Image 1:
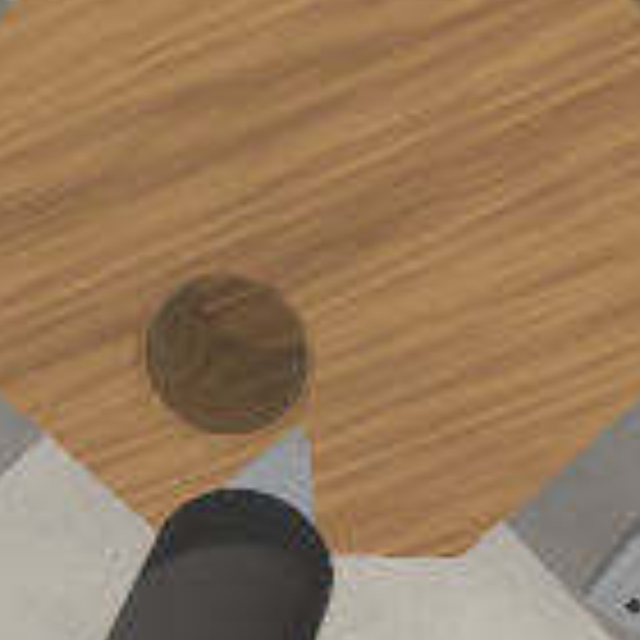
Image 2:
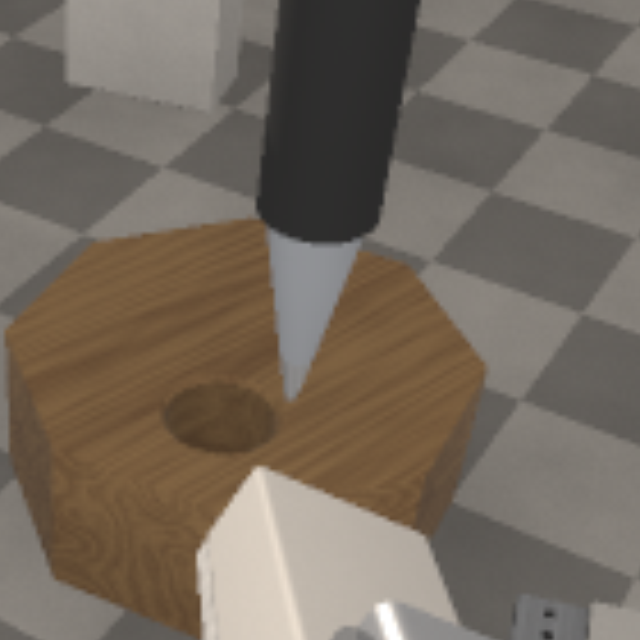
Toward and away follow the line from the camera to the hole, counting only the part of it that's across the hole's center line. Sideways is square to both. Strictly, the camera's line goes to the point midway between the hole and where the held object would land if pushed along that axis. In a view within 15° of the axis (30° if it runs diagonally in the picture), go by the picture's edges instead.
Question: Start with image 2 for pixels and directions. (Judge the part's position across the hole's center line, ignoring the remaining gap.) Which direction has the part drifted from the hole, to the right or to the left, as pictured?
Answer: It has drifted to the right.
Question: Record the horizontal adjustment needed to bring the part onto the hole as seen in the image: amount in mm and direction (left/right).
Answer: 11.2 mm left
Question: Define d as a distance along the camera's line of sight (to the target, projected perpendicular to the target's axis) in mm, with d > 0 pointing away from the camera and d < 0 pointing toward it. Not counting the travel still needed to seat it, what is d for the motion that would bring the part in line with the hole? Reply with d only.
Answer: 1.9
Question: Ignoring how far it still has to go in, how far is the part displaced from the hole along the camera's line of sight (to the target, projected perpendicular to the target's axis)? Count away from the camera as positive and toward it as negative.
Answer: -1.9 mm
